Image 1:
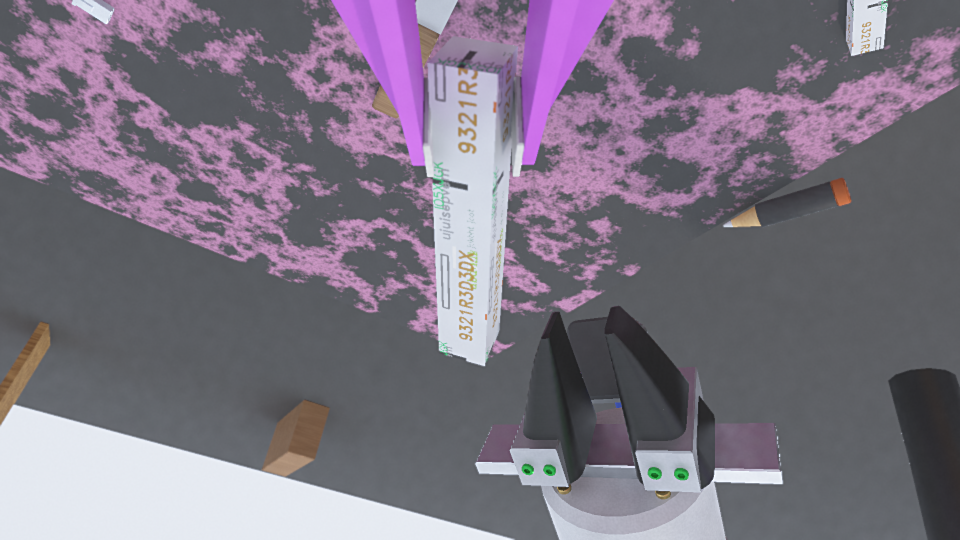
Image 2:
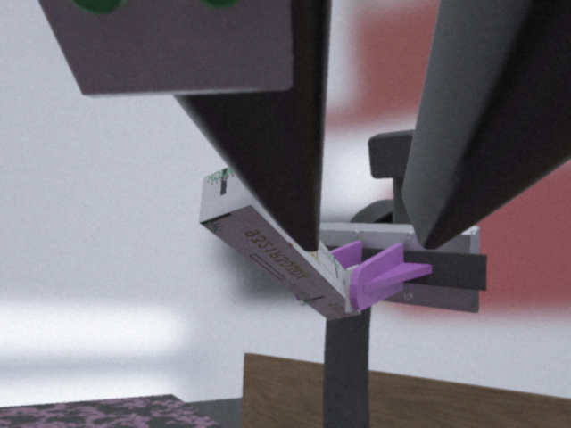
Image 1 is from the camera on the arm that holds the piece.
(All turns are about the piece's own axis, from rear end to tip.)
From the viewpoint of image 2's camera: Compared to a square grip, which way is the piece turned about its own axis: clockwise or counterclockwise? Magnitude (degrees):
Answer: counterclockwise, 19.5 deg
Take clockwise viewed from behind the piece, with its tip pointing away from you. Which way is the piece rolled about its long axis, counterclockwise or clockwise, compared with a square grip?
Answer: clockwise
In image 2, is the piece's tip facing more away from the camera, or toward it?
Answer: toward
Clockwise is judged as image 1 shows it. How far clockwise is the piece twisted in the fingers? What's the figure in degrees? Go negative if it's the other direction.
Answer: 19.5
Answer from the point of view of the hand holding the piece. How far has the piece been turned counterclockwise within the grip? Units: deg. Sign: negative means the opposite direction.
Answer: -19.5
